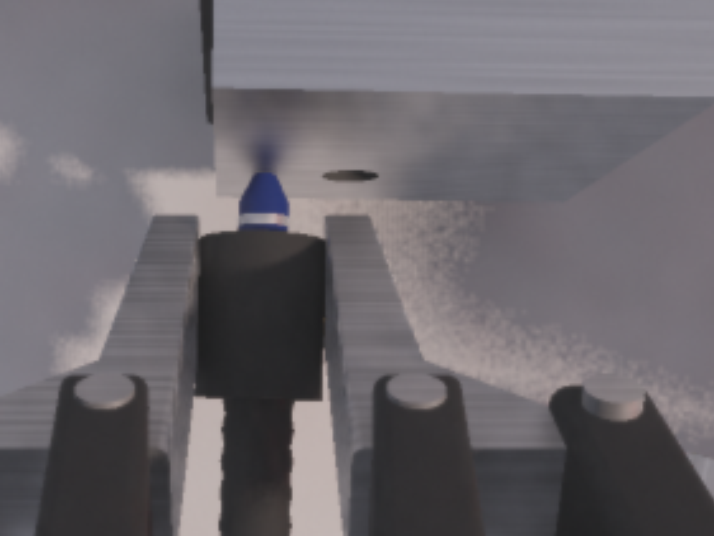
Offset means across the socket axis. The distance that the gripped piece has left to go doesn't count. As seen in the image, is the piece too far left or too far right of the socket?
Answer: Too far left
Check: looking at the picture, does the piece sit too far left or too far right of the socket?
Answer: Too far left
